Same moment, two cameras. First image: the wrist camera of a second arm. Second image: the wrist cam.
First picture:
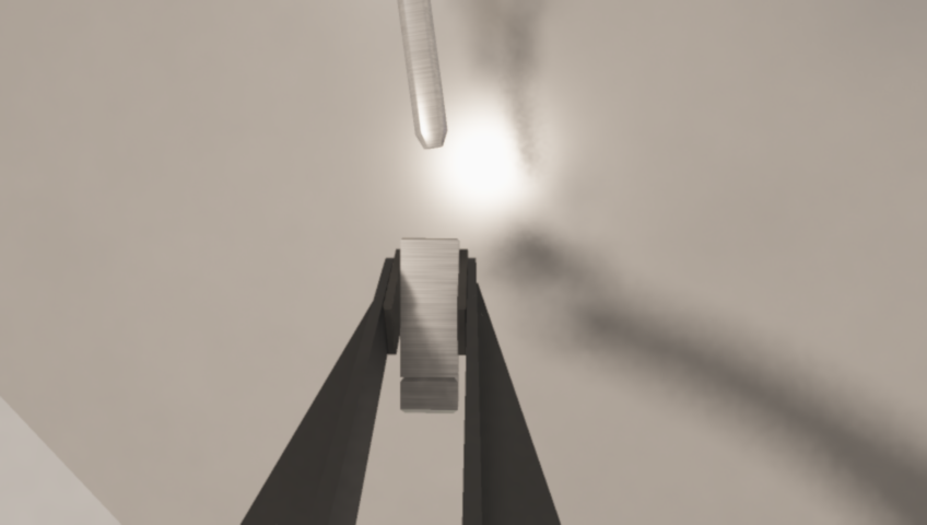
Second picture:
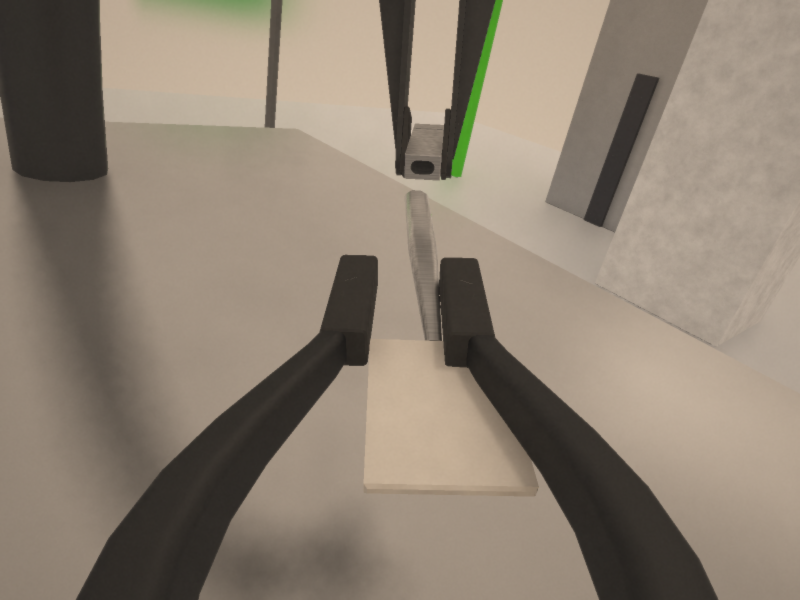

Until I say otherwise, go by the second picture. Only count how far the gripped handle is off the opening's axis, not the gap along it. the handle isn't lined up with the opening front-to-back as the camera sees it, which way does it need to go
forward, toward the camera
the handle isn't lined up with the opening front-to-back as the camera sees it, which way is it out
back, away from the camera
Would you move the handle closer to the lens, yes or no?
Yes
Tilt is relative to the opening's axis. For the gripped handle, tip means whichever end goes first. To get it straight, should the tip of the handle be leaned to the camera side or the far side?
Lean it 2° to the camera side.
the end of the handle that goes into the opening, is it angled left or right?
left
